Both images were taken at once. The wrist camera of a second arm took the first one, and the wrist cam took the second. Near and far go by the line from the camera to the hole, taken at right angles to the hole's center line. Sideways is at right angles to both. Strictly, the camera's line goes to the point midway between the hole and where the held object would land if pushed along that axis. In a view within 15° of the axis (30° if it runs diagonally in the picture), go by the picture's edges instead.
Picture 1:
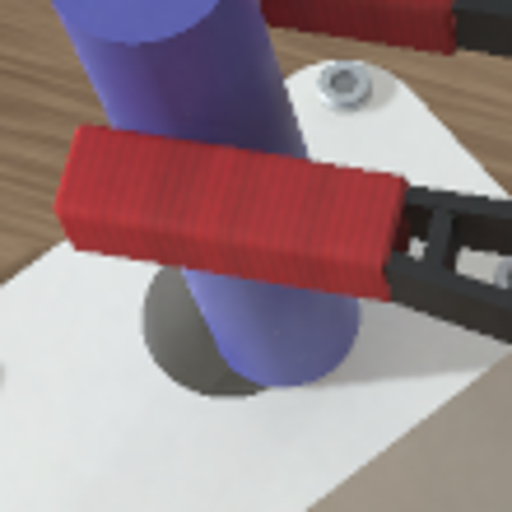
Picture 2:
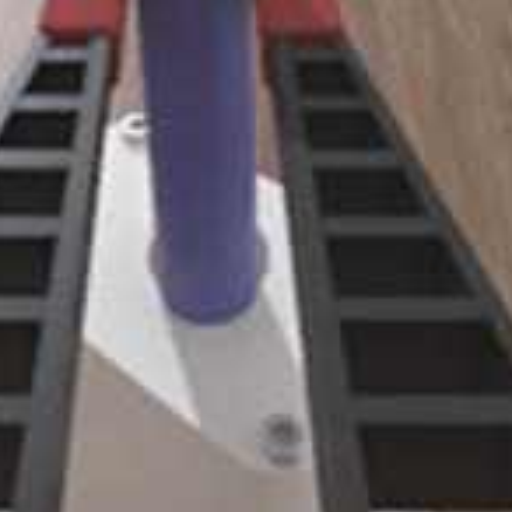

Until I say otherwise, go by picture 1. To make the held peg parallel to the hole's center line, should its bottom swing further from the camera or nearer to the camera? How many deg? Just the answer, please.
nearer, 2°
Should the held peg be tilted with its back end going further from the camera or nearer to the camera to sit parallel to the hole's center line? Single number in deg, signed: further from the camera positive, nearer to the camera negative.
2
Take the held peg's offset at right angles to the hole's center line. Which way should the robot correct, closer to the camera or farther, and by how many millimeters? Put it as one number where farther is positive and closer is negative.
+3.4 mm
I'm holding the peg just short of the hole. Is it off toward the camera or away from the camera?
It's off toward the camera.
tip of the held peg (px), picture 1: [286, 319]
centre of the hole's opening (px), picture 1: [233, 313]
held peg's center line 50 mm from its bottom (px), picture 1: [203, 114]
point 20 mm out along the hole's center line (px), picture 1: [201, 233]
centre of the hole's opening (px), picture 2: [209, 254]
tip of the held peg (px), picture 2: [208, 280]
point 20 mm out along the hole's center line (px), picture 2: [208, 155]
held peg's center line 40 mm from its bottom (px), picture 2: [197, 66]
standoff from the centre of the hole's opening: 0.13 cm
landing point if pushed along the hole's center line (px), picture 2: [208, 287]
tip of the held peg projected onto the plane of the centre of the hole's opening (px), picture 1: [288, 324]
